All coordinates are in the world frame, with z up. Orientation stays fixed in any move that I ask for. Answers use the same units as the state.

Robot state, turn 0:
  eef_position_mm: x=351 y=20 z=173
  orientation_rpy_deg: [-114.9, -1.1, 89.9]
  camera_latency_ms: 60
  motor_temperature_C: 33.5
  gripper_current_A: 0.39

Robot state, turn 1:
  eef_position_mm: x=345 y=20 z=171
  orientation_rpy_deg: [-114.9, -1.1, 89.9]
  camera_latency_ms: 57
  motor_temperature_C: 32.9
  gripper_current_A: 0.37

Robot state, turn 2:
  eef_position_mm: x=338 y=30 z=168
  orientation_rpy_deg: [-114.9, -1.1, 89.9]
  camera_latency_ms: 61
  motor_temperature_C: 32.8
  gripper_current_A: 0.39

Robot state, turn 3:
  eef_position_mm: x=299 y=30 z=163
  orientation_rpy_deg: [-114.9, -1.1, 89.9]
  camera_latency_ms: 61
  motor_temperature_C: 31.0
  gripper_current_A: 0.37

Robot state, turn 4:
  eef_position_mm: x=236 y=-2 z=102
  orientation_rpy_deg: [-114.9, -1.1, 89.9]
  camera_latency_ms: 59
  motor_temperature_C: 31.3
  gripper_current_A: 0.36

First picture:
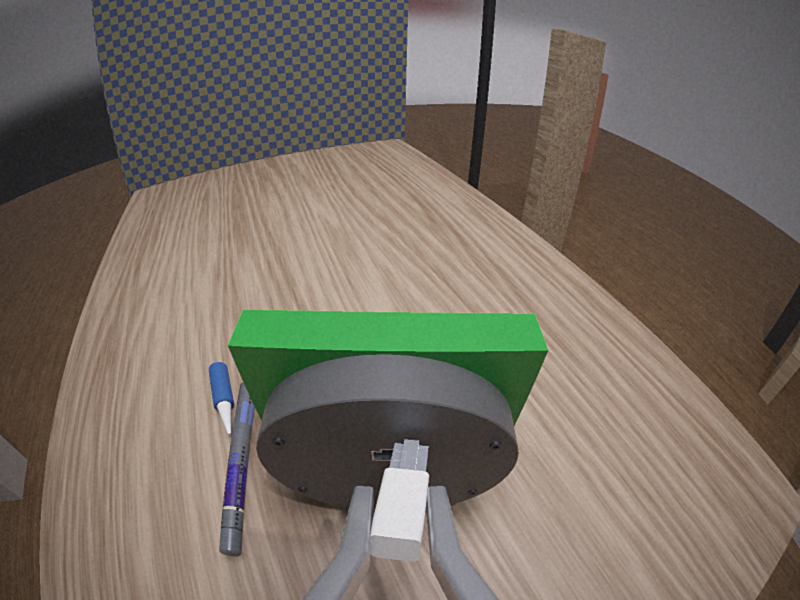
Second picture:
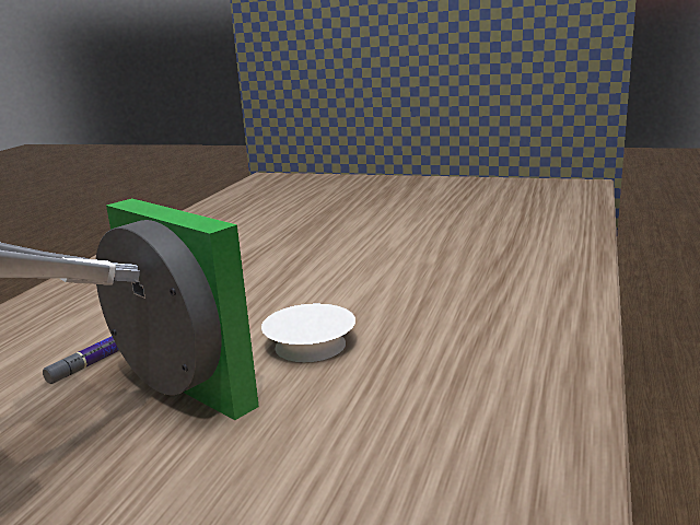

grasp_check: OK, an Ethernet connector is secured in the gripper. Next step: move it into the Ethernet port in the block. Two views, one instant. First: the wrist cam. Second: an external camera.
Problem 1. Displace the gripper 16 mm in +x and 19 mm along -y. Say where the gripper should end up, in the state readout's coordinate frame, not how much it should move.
x=252 y=-21 z=102
